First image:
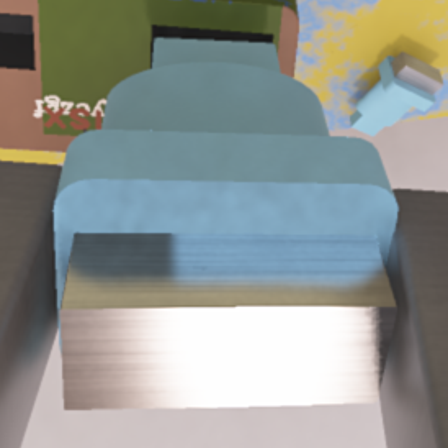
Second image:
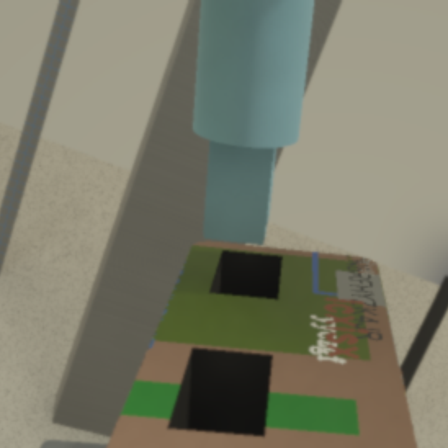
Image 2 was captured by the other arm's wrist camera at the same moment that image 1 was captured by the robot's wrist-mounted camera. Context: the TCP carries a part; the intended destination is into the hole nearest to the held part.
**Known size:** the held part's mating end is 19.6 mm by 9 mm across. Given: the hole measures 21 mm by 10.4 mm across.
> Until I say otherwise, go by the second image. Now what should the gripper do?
Tilt the part's rear end 4° to the near side, pivoting on its tip. Move the part 2.1 mm right and 0.7 mm to the near side. Then push it straight in.
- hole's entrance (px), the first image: [211, 56]
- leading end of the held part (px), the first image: [213, 63]
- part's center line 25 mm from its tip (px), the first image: [218, 145]
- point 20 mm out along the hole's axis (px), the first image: [205, 112]
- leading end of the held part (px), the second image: [238, 228]
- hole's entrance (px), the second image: [248, 273]
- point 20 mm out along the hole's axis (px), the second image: [257, 145]
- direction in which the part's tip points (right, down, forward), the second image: [-0.13, 0.91, 0.39]
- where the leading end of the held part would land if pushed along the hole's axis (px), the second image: [235, 270]
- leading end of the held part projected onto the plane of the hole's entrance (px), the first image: [215, 45]
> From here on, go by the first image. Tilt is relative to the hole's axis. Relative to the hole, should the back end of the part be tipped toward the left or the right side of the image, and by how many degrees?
Toward the left side, 4 degrees
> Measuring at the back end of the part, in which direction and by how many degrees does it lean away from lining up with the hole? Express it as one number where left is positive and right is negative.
-4°
